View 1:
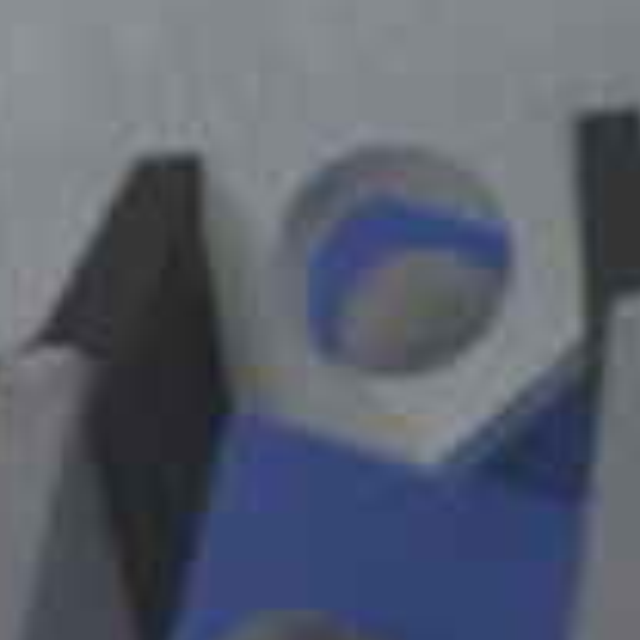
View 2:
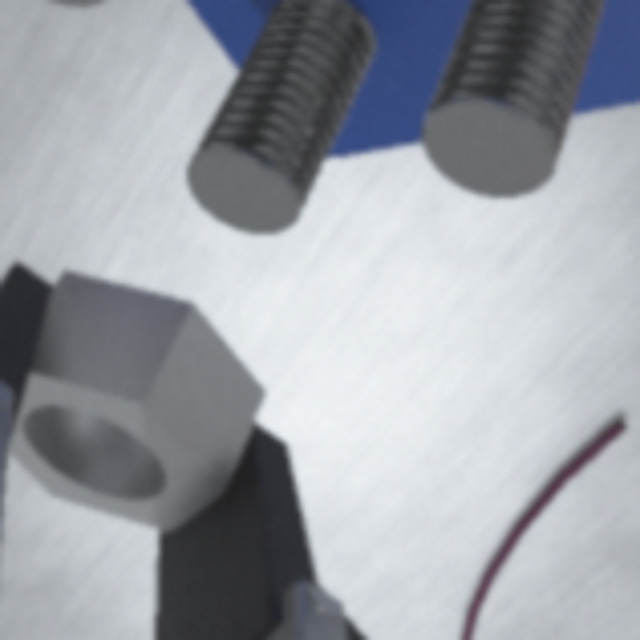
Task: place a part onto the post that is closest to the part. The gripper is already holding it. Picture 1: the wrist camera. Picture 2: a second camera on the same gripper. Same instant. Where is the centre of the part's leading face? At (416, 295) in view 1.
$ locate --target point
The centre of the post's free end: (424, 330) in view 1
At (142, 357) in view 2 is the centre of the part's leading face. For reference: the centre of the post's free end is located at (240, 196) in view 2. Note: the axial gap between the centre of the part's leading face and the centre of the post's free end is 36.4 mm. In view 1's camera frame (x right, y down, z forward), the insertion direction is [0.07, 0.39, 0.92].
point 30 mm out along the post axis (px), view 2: (165, 344)
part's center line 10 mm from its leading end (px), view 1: (402, 275)

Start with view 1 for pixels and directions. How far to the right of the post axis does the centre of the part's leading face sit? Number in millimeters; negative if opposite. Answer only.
+3.7

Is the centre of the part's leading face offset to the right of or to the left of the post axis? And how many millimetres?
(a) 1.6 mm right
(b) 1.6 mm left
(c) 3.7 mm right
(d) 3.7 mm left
c
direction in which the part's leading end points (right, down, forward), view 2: [0.37, -0.70, 0.61]
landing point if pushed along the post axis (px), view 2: (238, 171)

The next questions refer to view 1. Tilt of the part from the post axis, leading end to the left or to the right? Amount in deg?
0°

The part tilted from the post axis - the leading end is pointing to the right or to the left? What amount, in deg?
0°
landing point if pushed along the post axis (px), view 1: (456, 367)
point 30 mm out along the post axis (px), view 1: (387, 267)
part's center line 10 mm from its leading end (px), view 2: (114, 413)

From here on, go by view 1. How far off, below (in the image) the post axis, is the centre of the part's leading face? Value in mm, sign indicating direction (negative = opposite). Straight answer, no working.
+4.3

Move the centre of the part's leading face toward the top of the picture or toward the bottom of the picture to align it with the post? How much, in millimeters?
4.3 mm up
